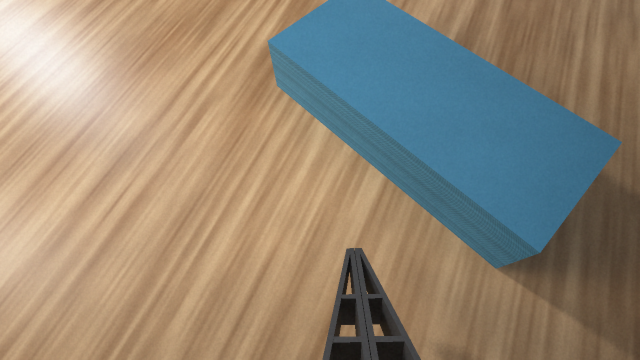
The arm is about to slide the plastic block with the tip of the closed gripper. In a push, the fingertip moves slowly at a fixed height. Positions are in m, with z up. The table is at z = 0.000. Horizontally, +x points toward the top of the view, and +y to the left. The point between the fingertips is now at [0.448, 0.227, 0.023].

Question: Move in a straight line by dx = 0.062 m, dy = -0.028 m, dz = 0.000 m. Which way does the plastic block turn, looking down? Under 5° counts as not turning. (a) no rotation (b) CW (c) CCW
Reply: a

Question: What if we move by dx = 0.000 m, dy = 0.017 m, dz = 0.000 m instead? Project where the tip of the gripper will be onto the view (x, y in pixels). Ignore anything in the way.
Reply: [308, 256]

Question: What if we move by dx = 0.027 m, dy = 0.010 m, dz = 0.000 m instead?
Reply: [325, 189]

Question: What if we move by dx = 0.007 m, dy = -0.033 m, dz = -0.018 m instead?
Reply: [426, 249]

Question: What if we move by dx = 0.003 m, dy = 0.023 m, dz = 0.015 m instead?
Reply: [288, 237]
